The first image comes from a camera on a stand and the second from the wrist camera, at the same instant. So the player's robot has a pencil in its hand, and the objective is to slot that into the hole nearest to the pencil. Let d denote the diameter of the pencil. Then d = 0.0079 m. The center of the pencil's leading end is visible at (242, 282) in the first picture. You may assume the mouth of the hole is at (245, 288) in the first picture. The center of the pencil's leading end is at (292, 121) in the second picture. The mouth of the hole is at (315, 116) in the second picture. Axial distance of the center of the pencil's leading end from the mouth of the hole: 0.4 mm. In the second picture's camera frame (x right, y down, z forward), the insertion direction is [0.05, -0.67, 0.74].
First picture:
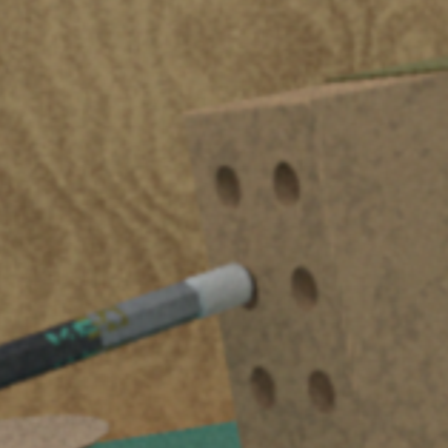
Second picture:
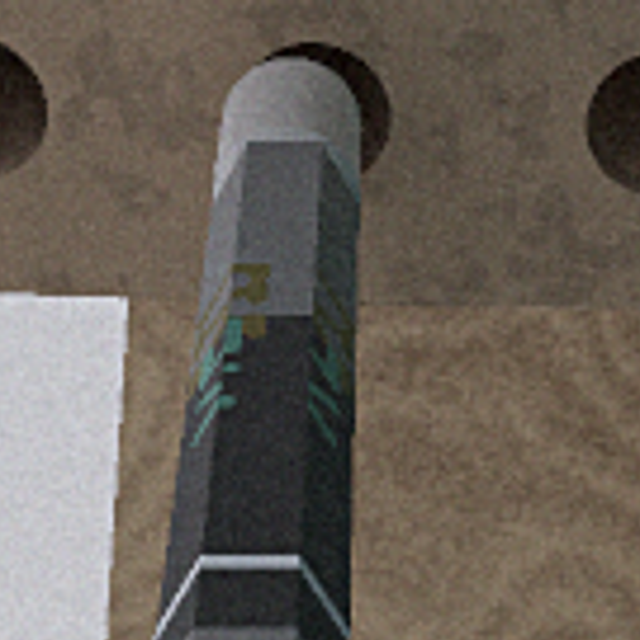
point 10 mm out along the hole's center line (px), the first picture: (202, 299)
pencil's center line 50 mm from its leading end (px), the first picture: (31, 356)
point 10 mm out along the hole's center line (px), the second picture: (300, 193)
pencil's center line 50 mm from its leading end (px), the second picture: (262, 508)
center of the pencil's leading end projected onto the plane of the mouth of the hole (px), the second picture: (293, 118)
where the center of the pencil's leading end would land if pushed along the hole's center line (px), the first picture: (243, 281)
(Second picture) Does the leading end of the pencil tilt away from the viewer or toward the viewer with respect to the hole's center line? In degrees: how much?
away, 6 deg
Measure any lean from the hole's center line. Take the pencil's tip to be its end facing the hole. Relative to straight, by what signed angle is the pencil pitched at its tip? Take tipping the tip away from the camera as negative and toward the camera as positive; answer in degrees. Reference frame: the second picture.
-6°
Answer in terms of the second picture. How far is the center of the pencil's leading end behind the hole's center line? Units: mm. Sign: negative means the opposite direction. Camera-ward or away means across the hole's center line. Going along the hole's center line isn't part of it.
0.4
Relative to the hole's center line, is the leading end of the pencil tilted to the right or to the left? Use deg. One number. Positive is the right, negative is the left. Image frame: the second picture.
-3
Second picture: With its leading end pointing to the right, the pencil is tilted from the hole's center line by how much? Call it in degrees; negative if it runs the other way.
-3
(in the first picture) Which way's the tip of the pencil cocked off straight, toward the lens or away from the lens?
Away
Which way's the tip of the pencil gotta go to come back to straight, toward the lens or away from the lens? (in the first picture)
Toward
